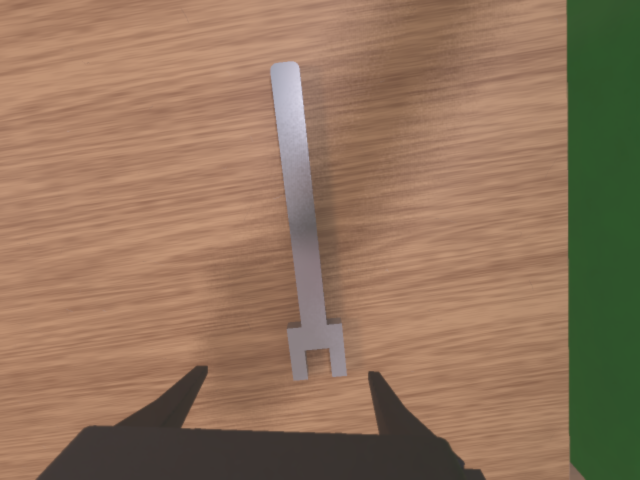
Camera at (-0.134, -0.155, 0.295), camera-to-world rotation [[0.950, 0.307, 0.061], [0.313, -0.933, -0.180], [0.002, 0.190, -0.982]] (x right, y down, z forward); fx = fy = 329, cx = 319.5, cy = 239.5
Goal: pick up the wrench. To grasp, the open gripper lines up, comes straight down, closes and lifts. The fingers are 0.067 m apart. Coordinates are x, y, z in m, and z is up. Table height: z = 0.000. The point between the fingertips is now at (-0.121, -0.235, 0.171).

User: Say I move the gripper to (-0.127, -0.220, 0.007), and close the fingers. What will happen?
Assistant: It's held firmly, and lifts cleanly.
